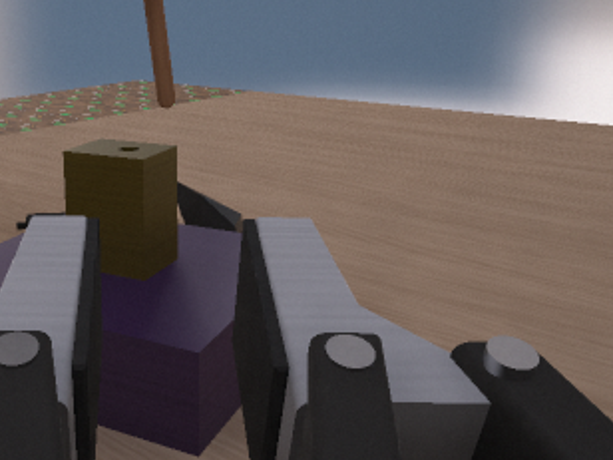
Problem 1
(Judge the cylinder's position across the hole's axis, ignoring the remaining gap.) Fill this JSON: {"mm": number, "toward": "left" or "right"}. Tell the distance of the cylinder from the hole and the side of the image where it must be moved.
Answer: {"mm": 13.3, "toward": "left"}

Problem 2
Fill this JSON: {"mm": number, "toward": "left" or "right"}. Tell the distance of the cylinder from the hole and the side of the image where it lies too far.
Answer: {"mm": 13.3, "toward": "right"}

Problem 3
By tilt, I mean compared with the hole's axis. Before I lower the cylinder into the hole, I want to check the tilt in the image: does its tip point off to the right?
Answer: Yes

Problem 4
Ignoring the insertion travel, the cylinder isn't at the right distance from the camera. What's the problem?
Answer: It's too far from the camera.

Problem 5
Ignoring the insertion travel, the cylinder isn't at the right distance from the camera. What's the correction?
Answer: Bring it closer to the camera.
